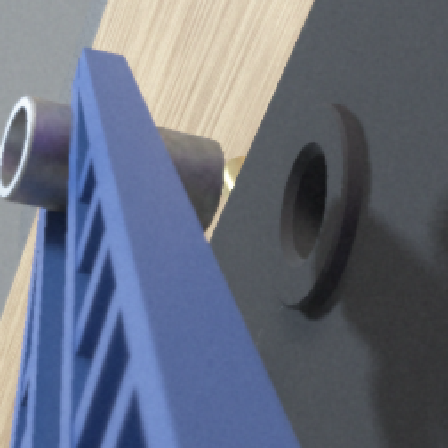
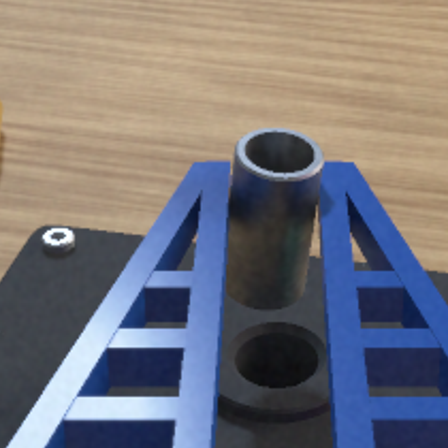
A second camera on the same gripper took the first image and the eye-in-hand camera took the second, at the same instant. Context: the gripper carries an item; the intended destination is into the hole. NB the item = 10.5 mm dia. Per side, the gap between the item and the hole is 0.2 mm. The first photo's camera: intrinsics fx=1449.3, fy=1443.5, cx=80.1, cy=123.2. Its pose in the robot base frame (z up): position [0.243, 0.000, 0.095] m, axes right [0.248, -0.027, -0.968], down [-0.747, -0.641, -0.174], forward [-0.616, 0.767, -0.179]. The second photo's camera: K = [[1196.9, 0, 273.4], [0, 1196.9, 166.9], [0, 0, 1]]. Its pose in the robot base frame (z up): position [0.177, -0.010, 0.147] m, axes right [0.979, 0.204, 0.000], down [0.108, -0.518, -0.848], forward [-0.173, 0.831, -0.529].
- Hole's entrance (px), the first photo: x=302, y=204
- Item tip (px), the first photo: x=202, y=189
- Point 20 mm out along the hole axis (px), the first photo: x=109, y=171
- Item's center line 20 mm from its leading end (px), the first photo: x=14, y=147
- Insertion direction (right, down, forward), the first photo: [0.97, 0.17, 0.18]
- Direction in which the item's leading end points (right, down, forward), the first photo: [0.93, 0.22, 0.29]
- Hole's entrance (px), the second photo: x=276, y=353
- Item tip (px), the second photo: x=263, y=281
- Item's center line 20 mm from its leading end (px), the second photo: x=279, y=152
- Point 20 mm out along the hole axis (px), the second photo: x=276, y=225
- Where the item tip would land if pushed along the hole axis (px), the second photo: x=263, y=341
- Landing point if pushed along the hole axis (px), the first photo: x=292, y=205
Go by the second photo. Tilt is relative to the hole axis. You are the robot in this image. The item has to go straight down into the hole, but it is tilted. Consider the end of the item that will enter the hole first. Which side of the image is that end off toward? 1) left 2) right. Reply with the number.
1
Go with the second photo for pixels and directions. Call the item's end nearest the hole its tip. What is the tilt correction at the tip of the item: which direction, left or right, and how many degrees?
Right, 6°
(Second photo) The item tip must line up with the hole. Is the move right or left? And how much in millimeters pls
Right, 1.6 mm
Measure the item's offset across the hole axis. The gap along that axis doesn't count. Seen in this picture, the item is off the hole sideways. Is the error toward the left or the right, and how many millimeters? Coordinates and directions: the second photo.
Toward the left, 1.6 mm
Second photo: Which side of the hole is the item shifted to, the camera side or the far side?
The far side, 2.5 mm.
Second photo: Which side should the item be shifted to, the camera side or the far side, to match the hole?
The camera side, 2.5 mm.
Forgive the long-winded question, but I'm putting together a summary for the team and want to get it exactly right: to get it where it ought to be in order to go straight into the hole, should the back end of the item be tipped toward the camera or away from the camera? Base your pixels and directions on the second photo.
Away
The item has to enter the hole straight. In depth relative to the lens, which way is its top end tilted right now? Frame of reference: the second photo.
Toward the lens
